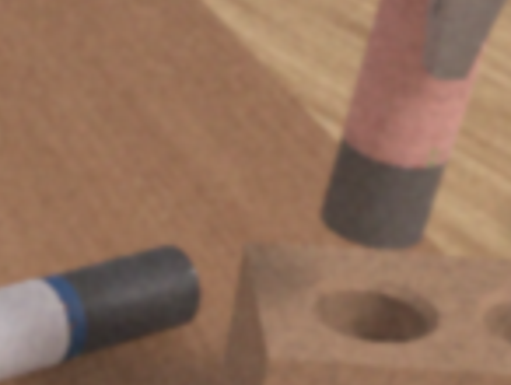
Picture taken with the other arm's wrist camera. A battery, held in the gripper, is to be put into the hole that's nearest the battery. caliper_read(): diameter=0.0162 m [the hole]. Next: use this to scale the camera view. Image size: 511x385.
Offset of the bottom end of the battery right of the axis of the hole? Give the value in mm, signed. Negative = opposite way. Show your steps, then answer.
Leading end at x=370, y=226, hole at x=371, y=309
Gap along the axis ≈ 12.7 mm
Pushed straight in, it lands at x=352, y=308
Its miss has a component of 19.0 px left
Scale that way ≈ 7.26 px/mm
Offset = 19.0 / 7.26 = 2.6 mm
Final answer: -2.6
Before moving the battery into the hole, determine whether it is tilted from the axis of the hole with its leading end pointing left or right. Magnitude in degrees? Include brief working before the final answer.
Leading end at x=370, y=226
20 mm back along its center line: x=412, y=87
If it were straight, that would be at x=402, y=84
The difference has a component of 10.5 px right
At about 7.94 px/mm, that's 10.5 / 7.94 = 1.3 mm
Its top leans asin(1.3 / 20) = 4° that way, so its leading end points left
Final answer: Left, 4 degrees
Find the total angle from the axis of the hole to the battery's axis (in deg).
4 degrees
